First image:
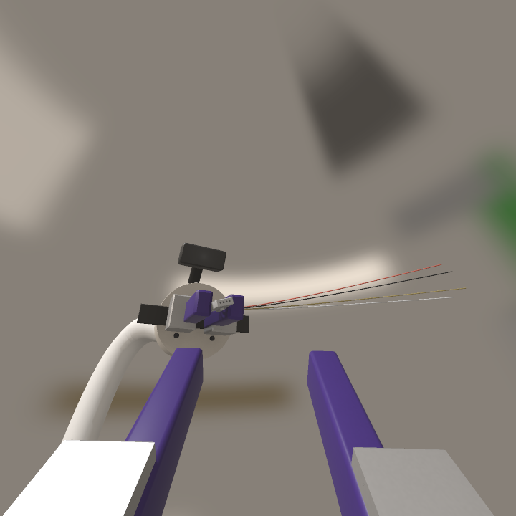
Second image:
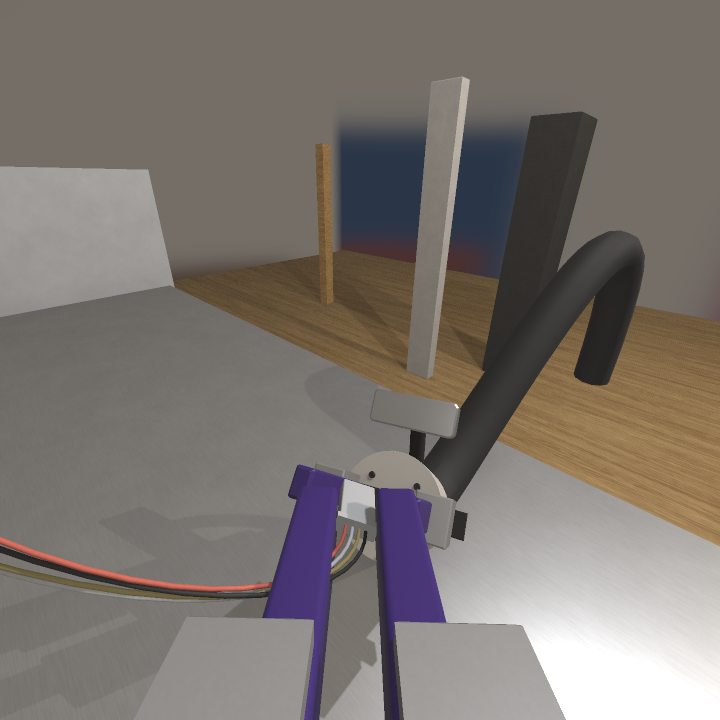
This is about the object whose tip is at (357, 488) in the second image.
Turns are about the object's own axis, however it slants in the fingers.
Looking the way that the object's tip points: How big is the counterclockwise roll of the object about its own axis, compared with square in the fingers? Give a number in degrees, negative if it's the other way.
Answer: -18
